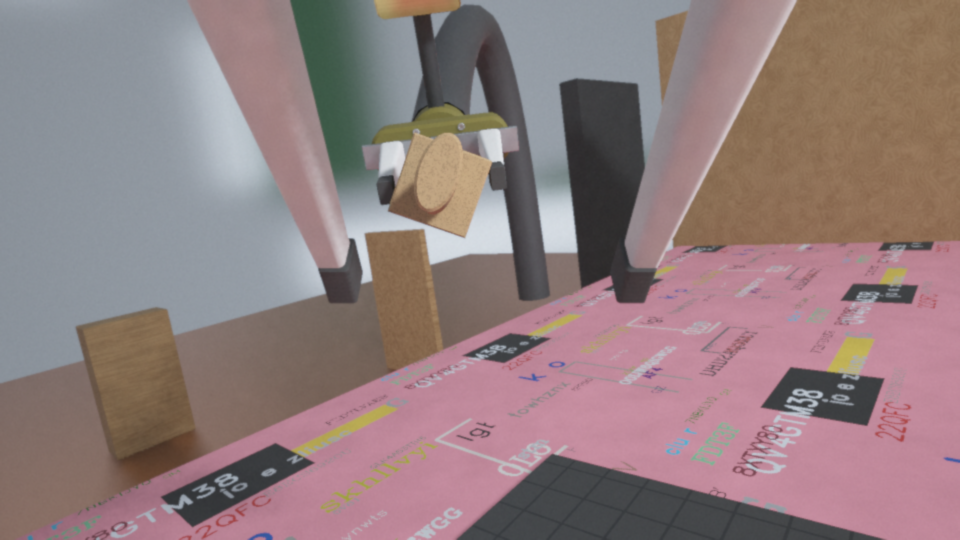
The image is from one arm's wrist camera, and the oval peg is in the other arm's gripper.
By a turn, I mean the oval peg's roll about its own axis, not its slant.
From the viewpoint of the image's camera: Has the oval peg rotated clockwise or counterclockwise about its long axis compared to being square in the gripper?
clockwise
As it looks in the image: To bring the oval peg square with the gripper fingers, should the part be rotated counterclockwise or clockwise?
counterclockwise
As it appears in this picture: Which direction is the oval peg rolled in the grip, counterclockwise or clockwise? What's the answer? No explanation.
clockwise
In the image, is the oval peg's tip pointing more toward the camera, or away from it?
toward
